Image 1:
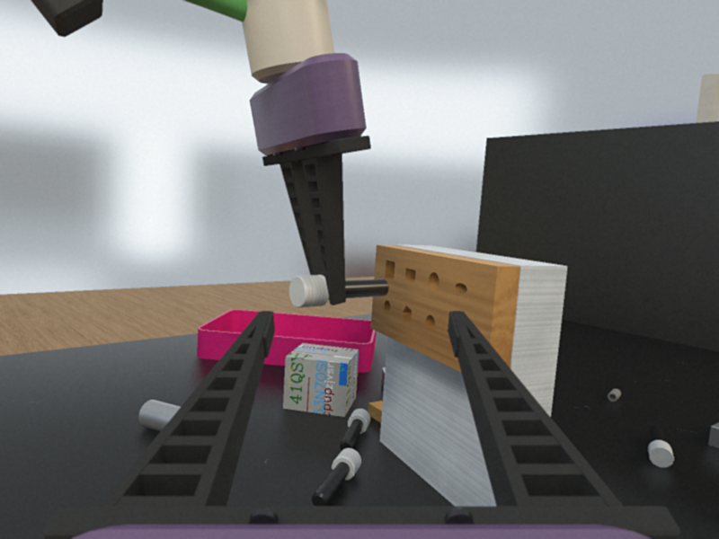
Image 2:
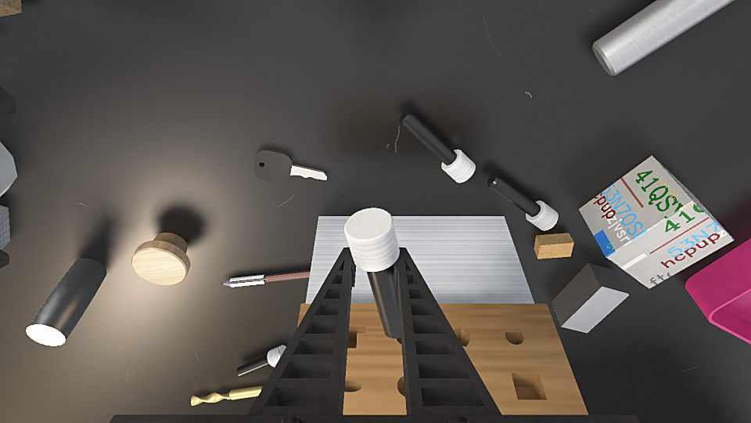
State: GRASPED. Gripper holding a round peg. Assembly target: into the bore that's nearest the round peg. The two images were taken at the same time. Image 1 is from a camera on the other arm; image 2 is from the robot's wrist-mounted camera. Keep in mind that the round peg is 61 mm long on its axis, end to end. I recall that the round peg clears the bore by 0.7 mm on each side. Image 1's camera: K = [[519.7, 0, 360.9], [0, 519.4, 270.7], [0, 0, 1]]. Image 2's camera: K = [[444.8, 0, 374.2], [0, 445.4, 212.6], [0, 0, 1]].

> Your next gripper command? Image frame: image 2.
Tilt the round peg's rear end 11° to the right, pivoting on its leading end. Shift the round peg 7.9 mm to the right and 1.8 mm toward the viewer. Then push it straight in.
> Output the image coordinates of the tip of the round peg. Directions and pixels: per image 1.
x=384, y=287
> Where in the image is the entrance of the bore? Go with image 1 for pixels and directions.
x=433, y=281
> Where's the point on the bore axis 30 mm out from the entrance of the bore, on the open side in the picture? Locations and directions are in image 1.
x=393, y=281
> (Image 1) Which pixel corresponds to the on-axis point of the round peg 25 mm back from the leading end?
x=351, y=289
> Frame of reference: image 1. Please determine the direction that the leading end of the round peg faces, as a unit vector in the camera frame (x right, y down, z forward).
[0.79, -0.02, 0.61]
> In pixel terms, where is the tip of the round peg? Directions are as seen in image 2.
x=396, y=330
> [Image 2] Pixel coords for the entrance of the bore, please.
x=409, y=386
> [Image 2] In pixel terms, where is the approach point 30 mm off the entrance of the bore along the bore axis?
x=413, y=349
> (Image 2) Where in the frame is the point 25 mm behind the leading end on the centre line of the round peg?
x=386, y=291
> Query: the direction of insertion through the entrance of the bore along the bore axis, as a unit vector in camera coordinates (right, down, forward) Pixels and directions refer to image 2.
[0.00, 0.77, 0.64]
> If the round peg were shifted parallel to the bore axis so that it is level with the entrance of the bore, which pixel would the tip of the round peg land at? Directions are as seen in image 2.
x=393, y=380
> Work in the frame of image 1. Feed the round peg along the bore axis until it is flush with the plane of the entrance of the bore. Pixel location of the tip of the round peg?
x=440, y=287
